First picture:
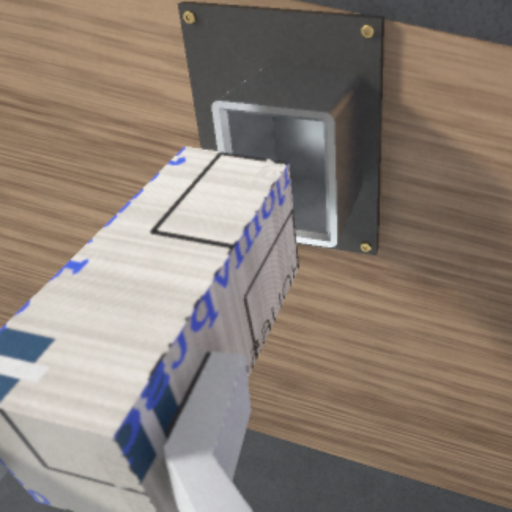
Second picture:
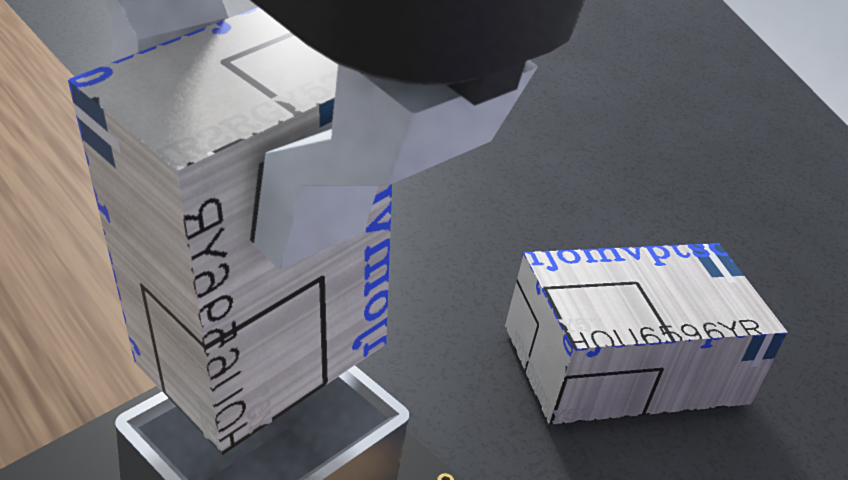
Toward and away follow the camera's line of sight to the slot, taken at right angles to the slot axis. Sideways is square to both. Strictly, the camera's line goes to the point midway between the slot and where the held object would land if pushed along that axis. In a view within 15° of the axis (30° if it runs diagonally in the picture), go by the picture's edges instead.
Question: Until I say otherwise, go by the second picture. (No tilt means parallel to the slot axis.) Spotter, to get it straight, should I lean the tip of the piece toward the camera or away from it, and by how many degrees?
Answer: Toward the camera, 4°
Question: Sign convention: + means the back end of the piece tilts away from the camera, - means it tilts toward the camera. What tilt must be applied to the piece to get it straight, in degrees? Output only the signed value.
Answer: +4
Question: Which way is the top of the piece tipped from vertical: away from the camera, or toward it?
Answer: toward
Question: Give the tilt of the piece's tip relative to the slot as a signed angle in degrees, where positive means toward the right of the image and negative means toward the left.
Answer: +5°
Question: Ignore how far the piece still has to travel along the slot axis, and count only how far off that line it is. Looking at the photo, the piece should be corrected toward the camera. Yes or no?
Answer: Yes
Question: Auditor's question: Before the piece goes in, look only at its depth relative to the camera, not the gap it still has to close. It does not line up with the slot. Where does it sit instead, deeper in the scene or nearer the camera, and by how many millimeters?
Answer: Deeper in the scene, 1.5 mm
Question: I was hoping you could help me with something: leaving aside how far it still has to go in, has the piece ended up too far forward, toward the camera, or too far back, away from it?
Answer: back
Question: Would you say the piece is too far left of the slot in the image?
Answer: Yes
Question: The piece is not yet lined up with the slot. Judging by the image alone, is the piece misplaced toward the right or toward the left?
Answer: Toward the left
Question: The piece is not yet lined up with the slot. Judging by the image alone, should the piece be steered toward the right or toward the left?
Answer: Toward the right
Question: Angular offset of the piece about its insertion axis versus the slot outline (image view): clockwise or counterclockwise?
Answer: clockwise
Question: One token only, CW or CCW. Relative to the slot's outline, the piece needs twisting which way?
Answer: CCW
